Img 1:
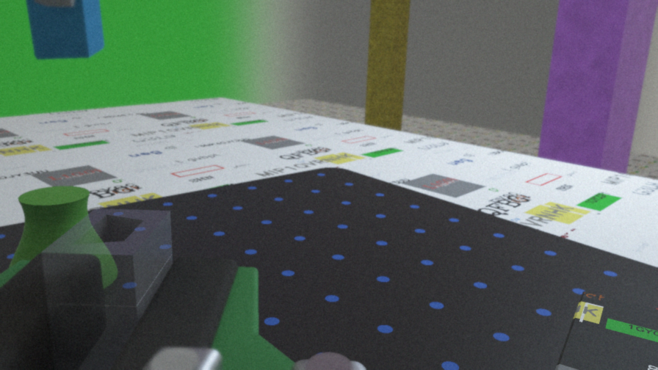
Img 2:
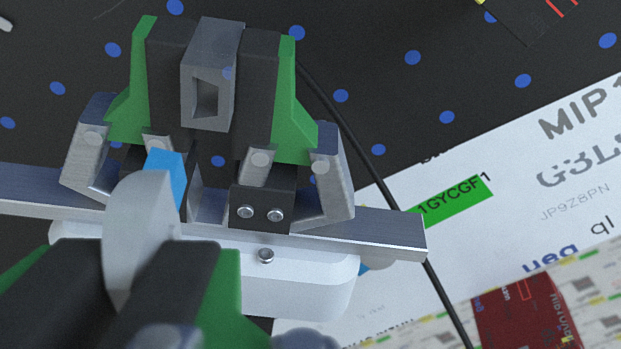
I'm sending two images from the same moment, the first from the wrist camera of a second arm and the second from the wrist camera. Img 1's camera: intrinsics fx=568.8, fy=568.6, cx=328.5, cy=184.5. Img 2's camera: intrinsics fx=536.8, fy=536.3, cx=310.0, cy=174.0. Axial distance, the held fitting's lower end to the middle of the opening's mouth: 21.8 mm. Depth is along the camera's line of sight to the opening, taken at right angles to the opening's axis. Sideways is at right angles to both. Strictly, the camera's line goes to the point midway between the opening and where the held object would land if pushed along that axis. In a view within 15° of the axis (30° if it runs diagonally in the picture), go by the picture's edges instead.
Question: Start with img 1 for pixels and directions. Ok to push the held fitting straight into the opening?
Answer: Not yet. Tilt the held fitting's back end 2.1 degrees to the right and 5.1 degrees further from the camera, pivoting on its tip. Roll it 7.4 degrees clockwise, as seen from its back end. Move the held fitting 2.6 mm to the right. Then slide it straight in.
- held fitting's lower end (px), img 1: (74, 52)
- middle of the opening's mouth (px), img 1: (112, 229)
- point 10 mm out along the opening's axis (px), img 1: (106, 152)
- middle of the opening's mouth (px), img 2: (205, 99)
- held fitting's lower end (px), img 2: (170, 166)
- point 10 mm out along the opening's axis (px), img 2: (196, 126)
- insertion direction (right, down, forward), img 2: [0.03, -0.63, 0.77]
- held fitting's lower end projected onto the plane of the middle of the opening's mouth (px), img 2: (194, 103)
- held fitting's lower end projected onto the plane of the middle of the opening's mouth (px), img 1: (90, 232)
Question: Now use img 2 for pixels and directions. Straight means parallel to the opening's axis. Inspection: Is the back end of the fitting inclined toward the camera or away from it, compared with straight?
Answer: The back end is inclined 5.3° away from the camera.
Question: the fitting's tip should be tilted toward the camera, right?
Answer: no
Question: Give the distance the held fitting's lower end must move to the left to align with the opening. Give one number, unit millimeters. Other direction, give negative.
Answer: -1.9
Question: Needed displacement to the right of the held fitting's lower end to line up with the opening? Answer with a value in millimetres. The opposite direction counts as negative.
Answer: 1.9
